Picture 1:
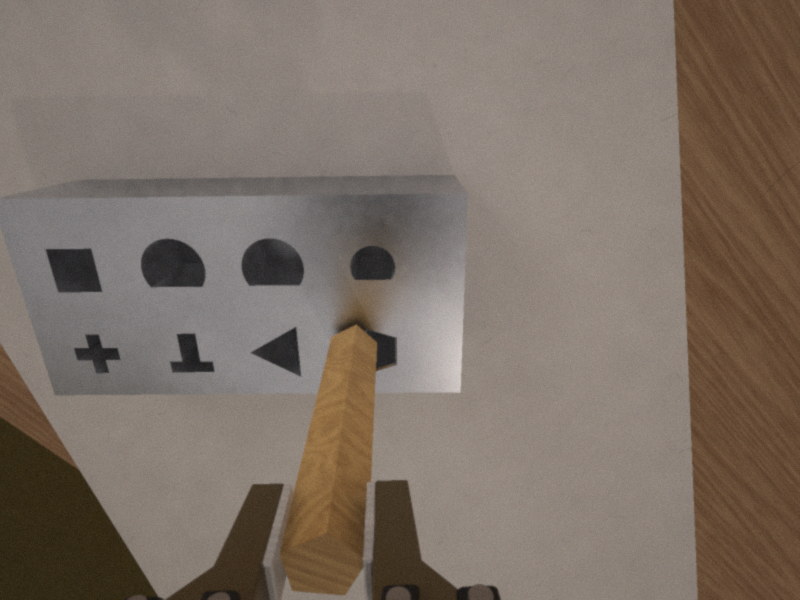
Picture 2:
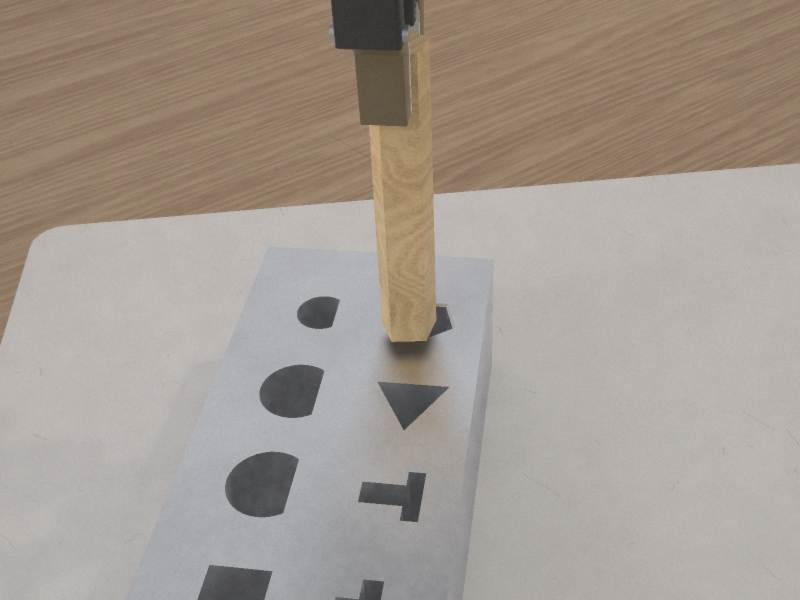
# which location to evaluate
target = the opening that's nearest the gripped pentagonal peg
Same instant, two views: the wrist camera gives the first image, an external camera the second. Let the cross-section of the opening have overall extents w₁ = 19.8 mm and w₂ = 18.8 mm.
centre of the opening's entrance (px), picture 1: (375, 351)
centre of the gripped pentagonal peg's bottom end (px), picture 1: (353, 346)
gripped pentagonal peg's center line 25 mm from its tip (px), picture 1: (349, 376)
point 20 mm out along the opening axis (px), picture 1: (373, 375)
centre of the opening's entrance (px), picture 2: (426, 319)
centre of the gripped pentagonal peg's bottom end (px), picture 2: (409, 326)
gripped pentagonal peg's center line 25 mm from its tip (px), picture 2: (406, 269)
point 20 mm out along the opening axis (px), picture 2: (424, 275)
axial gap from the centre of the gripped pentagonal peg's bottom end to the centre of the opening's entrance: 4.1 mm
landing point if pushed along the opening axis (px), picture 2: (409, 335)
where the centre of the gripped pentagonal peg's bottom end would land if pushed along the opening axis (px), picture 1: (354, 341)
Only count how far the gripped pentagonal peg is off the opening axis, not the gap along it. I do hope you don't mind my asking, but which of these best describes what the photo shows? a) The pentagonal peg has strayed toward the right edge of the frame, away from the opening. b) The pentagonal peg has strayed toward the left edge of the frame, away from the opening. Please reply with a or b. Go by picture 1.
b
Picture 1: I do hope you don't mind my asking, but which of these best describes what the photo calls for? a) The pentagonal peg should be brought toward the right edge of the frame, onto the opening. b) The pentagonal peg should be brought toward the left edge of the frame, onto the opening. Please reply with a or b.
a
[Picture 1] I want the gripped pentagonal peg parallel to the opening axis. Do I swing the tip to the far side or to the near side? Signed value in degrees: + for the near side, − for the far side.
0
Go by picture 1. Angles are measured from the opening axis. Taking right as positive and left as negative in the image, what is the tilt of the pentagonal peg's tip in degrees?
-2°
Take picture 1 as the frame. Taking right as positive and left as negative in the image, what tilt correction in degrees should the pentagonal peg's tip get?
2°
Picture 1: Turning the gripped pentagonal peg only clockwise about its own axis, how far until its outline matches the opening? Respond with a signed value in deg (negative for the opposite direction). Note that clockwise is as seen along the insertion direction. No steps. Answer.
-28
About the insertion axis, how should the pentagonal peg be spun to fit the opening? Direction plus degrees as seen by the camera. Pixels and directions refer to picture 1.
CCW 28°
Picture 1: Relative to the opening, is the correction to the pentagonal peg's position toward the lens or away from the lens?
Away from the lens
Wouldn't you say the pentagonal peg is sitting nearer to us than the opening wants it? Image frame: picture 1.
Yes
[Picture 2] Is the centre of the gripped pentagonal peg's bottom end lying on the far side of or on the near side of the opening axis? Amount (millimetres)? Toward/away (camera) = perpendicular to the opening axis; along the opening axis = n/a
8.2 mm to the near side
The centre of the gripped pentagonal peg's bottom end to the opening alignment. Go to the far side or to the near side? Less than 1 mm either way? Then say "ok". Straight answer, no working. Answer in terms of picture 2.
far side
